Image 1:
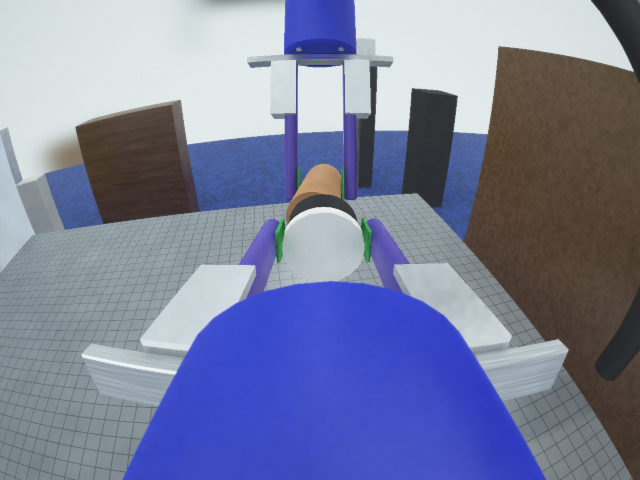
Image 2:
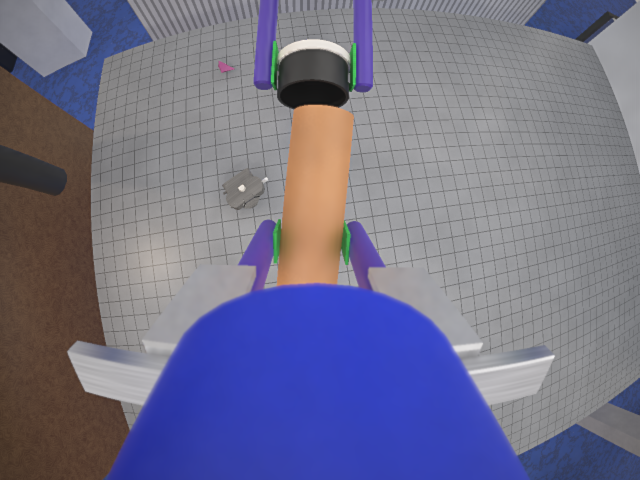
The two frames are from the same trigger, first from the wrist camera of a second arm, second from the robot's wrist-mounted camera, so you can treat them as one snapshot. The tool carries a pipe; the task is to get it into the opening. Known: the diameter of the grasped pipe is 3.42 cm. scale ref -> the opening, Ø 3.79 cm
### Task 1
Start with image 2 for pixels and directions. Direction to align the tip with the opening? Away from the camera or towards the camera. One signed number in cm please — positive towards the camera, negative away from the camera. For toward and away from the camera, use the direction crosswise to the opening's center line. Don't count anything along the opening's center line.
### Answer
0.04
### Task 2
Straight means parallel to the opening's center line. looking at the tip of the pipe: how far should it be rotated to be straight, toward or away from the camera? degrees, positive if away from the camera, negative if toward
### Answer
+8°
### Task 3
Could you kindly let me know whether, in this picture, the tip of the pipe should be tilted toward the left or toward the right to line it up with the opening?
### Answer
The tip should be tilted toward the left.
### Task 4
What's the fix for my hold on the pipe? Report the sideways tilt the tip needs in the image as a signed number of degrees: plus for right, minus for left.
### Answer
-5°
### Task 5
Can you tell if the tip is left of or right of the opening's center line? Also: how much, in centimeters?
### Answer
Right, 0.63 cm
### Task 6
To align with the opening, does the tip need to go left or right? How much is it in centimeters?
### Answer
Left, 0.63 cm
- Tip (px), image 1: x=312, y=218
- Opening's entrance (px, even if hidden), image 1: x=322, y=226
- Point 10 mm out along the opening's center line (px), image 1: x=322, y=218
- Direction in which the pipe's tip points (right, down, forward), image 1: [-0.07, 0.39, -0.92]
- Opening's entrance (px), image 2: x=312, y=97
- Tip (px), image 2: x=323, y=114
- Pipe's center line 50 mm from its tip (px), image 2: x=314, y=202
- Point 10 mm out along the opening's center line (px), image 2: x=312, y=112
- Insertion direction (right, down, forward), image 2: [0.02, -1.00, 0.04]
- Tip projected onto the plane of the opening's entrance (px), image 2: x=323, y=97
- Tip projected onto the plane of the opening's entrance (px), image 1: x=312, y=226
